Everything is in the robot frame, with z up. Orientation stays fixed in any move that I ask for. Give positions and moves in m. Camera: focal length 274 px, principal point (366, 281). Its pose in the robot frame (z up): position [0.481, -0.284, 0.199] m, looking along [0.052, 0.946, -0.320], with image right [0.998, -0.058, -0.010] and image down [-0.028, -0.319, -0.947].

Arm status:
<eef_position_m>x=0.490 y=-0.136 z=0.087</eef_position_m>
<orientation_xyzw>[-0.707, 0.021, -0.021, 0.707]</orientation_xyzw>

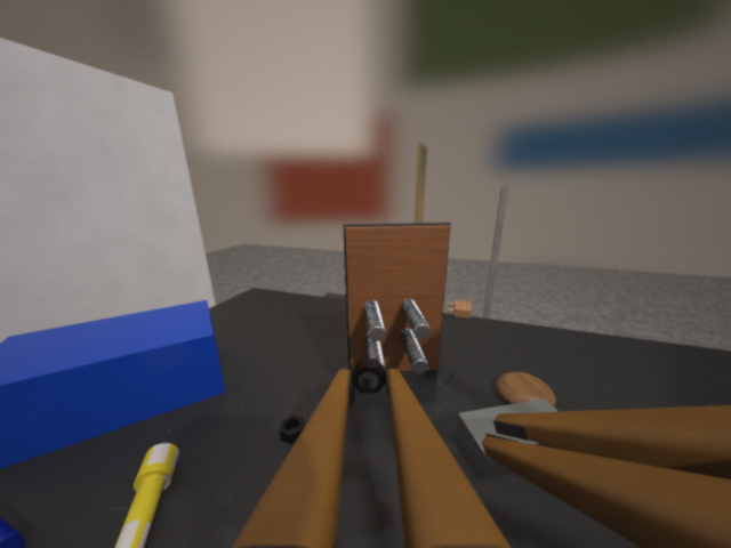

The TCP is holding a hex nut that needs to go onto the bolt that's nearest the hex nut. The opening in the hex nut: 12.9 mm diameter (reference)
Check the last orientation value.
[-0.707, 0.021, -0.021, 0.707]
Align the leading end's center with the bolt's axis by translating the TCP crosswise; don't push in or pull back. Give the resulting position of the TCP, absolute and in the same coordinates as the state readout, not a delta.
x=0.496 y=-0.136 z=0.080
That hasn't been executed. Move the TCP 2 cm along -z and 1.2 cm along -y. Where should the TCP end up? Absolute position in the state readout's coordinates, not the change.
x=0.490 y=-0.148 z=0.067
